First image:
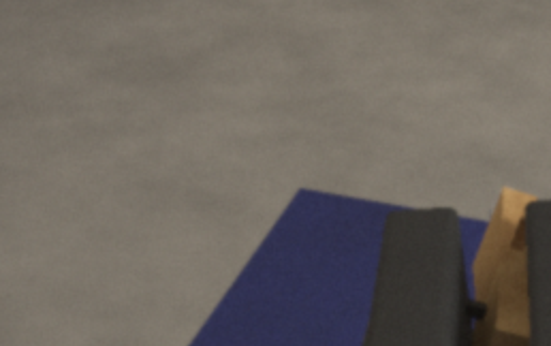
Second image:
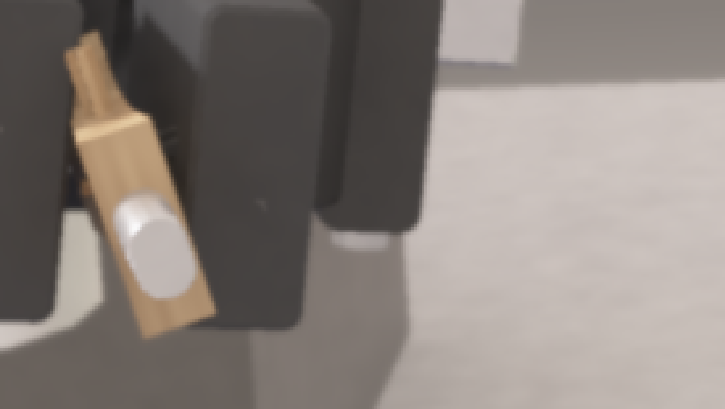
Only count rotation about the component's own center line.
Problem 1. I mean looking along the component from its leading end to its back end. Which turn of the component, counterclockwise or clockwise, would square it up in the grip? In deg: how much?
23 degrees clockwise
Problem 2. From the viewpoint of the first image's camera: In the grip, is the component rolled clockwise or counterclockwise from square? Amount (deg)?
23 degrees clockwise
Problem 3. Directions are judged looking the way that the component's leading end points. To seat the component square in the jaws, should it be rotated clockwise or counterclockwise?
counterclockwise
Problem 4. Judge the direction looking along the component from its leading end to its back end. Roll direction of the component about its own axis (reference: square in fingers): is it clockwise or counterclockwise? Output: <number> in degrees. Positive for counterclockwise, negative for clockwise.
23
